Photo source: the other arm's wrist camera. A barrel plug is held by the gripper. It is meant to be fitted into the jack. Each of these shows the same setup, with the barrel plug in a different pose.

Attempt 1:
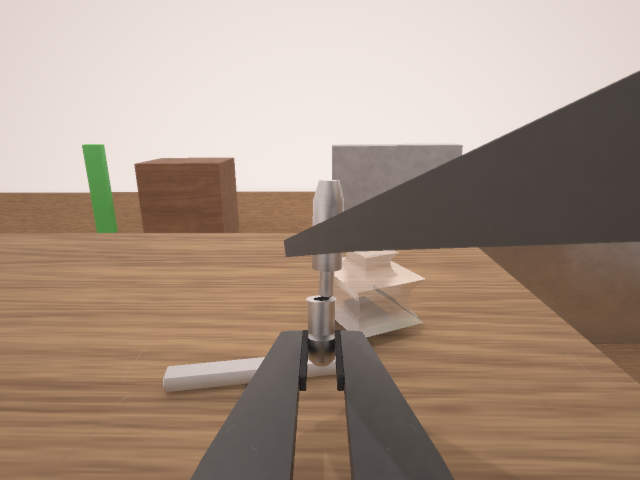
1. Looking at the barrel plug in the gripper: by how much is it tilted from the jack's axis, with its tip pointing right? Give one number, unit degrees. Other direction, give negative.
-2

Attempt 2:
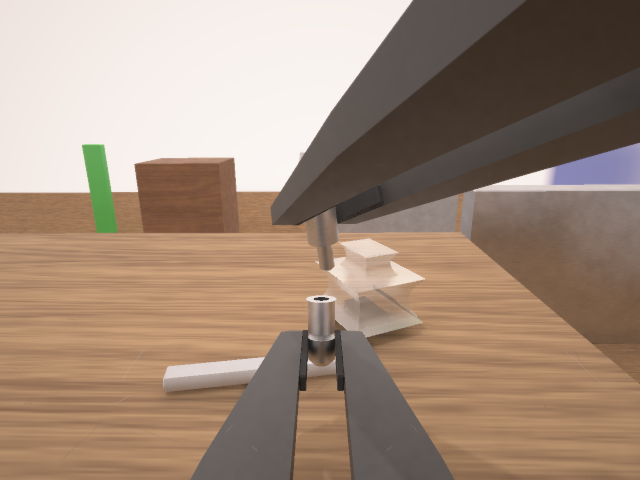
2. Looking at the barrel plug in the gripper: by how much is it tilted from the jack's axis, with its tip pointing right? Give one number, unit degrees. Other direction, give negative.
+7

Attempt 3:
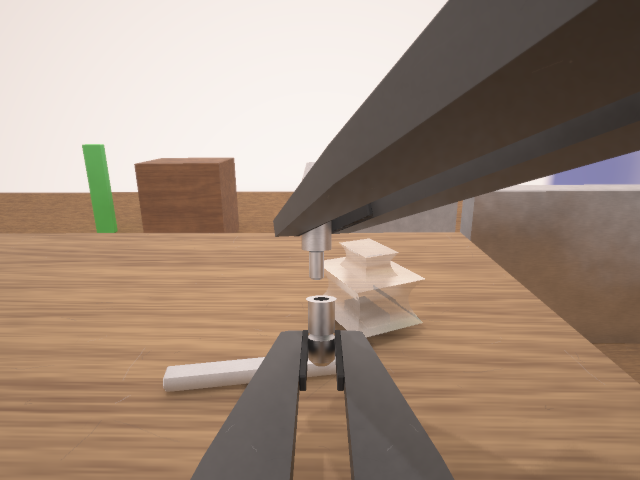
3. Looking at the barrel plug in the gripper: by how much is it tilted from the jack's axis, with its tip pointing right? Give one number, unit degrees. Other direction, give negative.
0

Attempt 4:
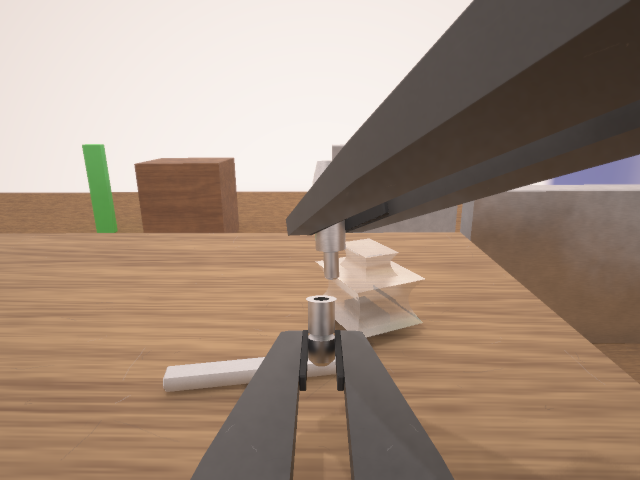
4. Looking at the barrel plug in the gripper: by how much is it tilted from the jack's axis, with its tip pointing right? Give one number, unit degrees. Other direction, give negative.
+2

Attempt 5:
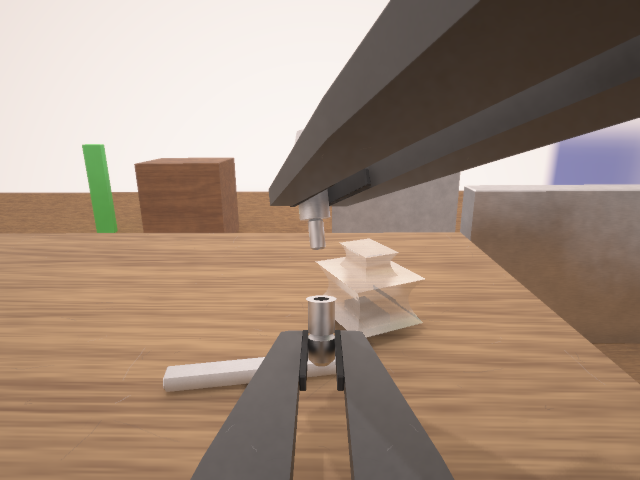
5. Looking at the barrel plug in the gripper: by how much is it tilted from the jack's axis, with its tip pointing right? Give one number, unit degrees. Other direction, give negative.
+6

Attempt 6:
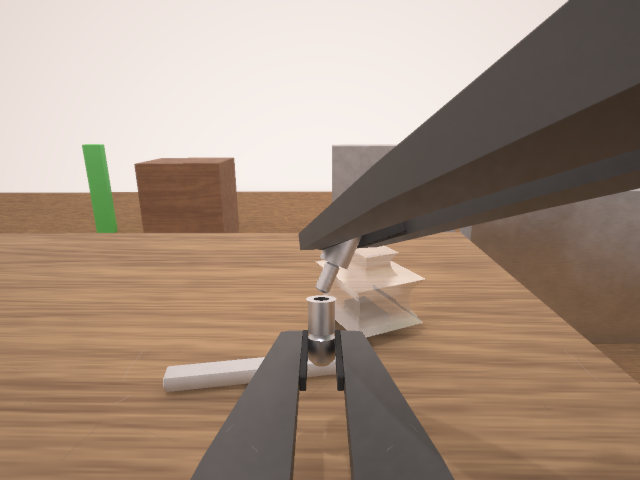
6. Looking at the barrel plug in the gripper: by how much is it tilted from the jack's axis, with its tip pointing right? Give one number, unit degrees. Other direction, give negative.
-24

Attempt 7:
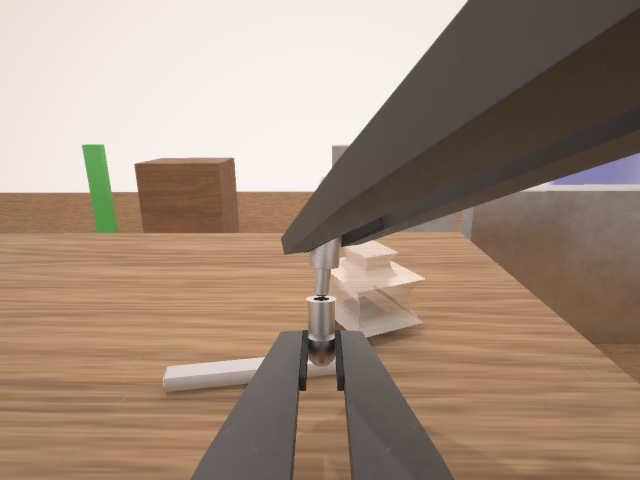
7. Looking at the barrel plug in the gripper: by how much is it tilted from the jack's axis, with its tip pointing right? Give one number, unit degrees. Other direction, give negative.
-5
